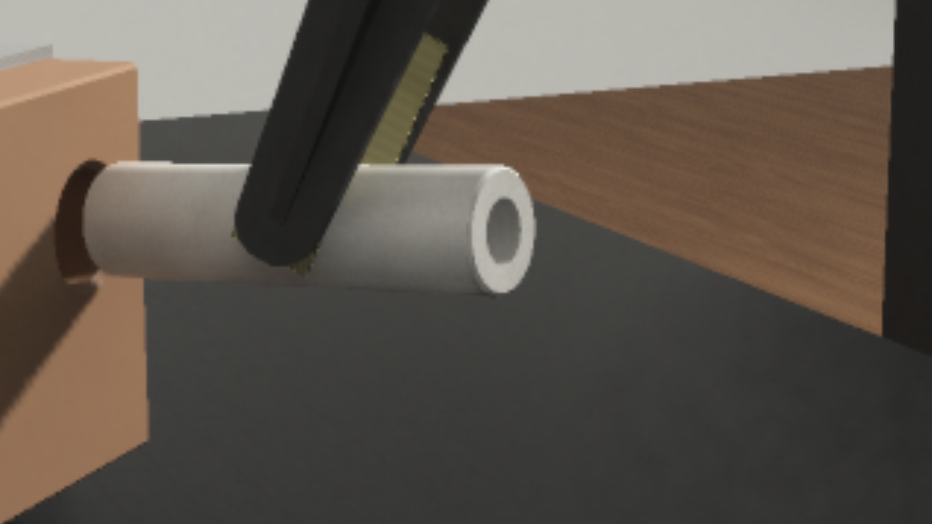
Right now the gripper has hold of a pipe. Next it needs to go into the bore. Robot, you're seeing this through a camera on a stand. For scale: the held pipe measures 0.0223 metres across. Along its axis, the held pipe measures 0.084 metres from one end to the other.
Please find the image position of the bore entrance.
(89, 226)
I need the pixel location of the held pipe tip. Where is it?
(119, 220)
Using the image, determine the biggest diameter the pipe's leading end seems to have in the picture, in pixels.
114
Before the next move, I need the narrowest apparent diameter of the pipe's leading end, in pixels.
72
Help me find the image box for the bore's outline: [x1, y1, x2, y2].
[58, 167, 118, 285]
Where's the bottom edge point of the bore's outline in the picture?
(83, 285)
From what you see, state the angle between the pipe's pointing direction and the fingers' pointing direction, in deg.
61.5
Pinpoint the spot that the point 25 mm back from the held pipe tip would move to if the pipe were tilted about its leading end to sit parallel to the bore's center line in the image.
(235, 230)
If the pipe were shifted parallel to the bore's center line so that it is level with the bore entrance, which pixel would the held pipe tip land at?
(102, 218)
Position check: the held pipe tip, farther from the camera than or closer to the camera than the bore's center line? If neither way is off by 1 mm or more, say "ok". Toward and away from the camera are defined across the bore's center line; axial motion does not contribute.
farther
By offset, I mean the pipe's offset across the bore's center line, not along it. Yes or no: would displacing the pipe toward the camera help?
Yes
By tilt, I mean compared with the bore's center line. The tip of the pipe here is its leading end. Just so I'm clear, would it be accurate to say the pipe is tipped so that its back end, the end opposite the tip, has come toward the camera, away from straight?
Yes
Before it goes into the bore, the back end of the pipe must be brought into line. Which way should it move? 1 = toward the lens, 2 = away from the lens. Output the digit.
2
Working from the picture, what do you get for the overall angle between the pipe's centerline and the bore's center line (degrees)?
10.2
